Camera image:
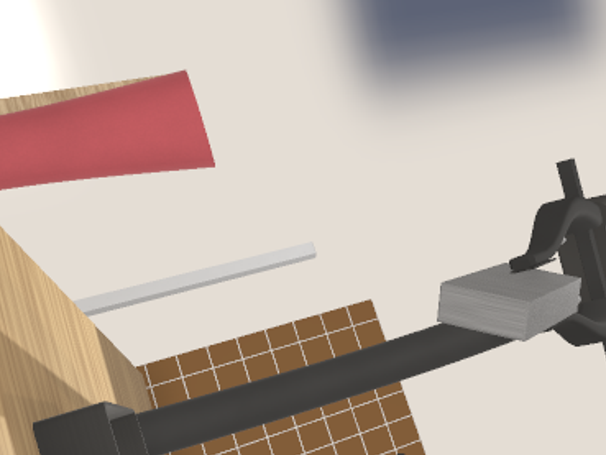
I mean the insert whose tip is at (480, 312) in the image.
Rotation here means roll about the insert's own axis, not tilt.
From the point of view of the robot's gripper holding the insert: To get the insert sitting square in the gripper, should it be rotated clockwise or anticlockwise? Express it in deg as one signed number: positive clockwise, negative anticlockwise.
23
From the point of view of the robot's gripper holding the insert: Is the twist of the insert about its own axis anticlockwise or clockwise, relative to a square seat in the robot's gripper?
anticlockwise
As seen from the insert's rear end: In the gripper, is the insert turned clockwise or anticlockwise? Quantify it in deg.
23 degrees anticlockwise
